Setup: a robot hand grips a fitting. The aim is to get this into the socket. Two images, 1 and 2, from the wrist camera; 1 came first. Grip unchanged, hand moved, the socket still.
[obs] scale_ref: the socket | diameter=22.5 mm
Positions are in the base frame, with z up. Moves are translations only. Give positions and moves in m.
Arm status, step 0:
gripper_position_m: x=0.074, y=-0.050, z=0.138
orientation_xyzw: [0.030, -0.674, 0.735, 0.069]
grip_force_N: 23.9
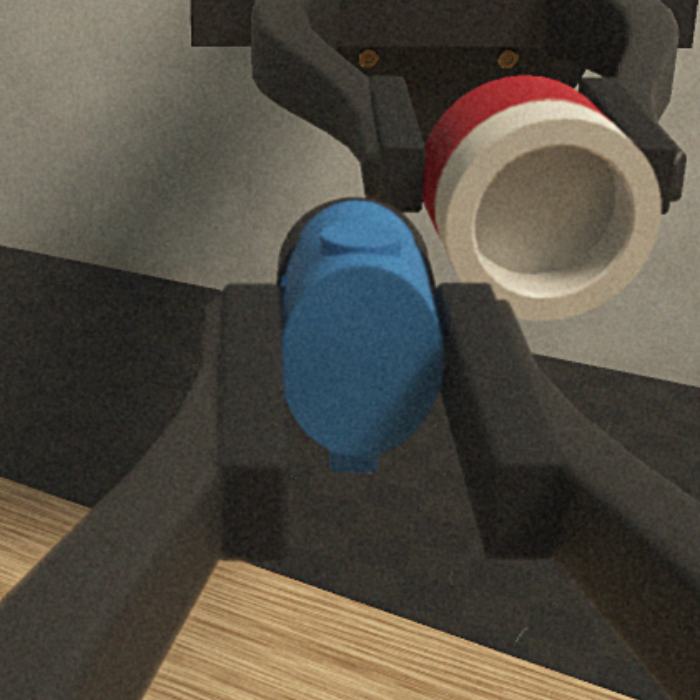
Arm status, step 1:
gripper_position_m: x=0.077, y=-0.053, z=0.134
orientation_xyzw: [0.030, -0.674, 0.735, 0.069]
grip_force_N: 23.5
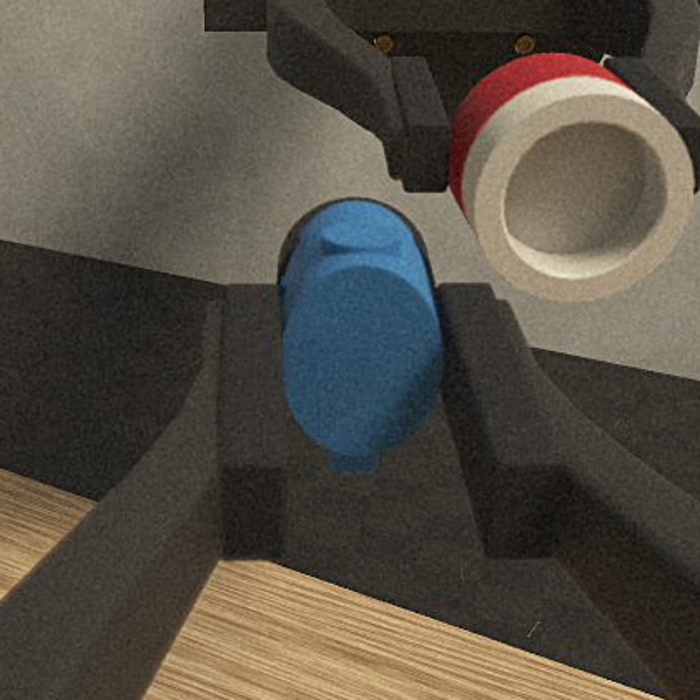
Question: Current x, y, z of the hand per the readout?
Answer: x=0.077, y=-0.053, z=0.134
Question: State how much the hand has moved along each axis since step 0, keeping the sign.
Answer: x=0.003, y=-0.003, z=-0.004
